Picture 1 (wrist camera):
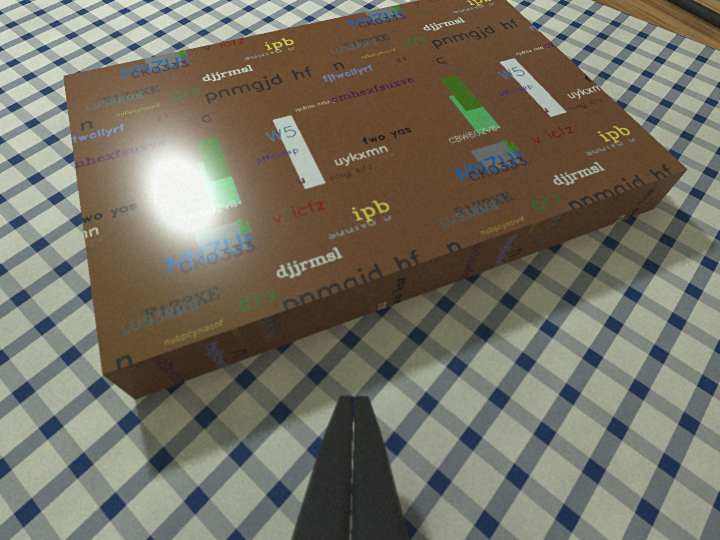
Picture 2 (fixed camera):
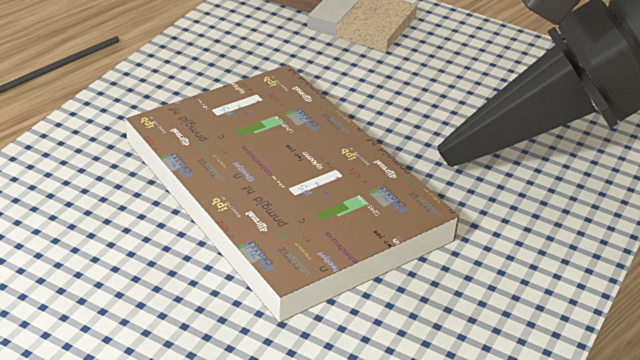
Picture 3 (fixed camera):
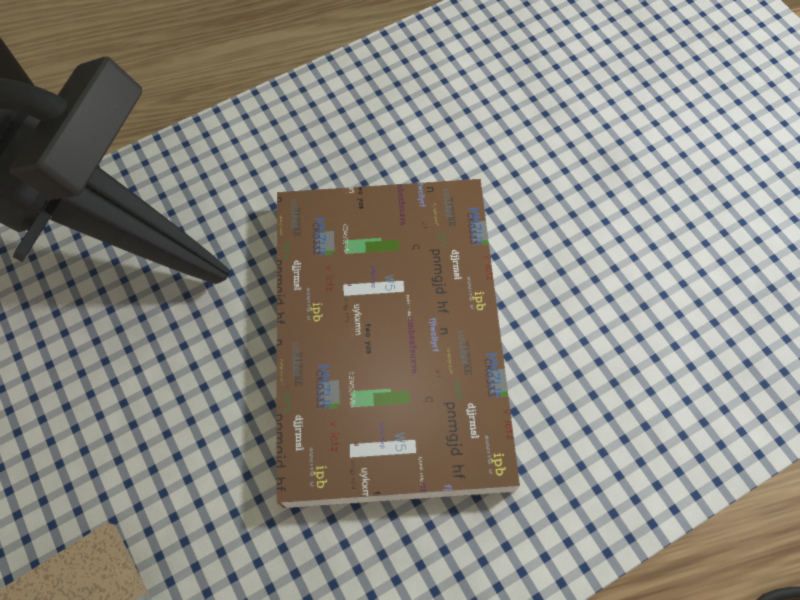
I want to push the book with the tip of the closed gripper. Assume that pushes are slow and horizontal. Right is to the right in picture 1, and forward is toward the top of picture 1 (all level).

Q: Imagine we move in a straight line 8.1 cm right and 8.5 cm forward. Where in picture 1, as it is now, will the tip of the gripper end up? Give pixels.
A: [579, 181]

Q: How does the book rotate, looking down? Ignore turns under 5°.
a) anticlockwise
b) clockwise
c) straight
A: a
